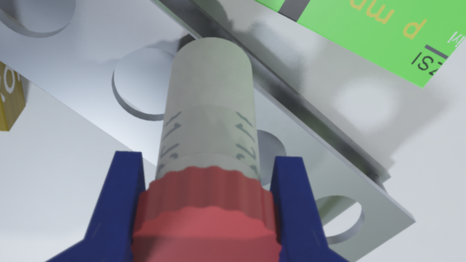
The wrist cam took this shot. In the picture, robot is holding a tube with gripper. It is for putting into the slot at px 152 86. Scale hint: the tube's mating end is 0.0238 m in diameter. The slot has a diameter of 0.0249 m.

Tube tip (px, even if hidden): (211, 71)
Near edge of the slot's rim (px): (154, 48)
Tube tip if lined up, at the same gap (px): (151, 90)
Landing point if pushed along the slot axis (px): (211, 67)
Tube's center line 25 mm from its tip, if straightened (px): (212, 112)
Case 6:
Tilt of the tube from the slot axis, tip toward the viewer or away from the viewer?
Toward
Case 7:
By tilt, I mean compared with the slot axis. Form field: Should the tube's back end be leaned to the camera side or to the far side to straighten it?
The back end should be leaned 10° to the camera side.
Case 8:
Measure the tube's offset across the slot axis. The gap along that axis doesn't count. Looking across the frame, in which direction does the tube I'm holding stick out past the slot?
To the right.
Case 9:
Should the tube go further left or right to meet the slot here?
left
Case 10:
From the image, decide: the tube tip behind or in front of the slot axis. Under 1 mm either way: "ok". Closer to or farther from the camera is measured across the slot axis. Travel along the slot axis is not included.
In front
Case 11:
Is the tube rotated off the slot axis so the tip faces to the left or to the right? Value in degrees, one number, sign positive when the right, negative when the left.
+1
